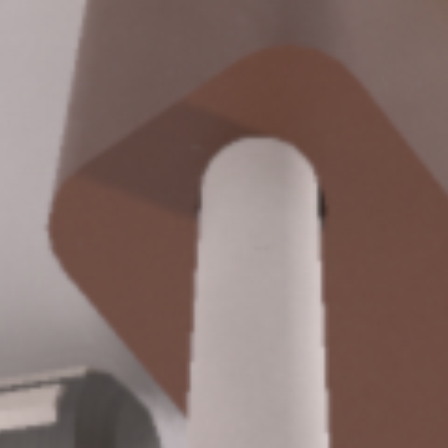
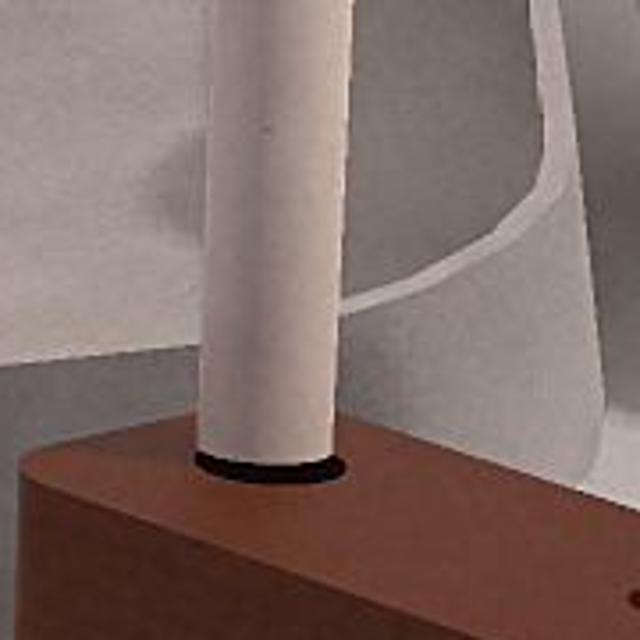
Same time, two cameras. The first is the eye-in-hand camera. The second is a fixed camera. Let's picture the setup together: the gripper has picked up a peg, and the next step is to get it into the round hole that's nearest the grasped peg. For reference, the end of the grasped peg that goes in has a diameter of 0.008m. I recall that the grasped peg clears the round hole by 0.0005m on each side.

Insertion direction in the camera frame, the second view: [-0.09, 0.94, 0.34]
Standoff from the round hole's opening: 0.4 mm
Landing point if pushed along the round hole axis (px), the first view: (259, 188)
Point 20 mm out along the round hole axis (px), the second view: (288, 133)
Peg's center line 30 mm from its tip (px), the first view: (257, 376)
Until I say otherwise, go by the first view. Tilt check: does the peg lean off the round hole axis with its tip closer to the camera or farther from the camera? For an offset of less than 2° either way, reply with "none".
Farther
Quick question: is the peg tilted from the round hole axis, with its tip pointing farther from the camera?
Yes
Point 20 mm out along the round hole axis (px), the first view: (259, 347)
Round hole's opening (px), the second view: (270, 463)
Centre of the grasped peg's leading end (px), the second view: (264, 448)
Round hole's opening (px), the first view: (261, 211)
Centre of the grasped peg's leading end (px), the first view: (259, 191)
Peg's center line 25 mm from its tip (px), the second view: (282, 30)
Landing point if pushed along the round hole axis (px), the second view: (264, 454)
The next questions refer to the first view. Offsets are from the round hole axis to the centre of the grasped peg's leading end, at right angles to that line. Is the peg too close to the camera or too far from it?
Too close
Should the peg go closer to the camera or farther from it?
Farther
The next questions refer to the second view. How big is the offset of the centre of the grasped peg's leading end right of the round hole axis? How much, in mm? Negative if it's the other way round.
-0.4
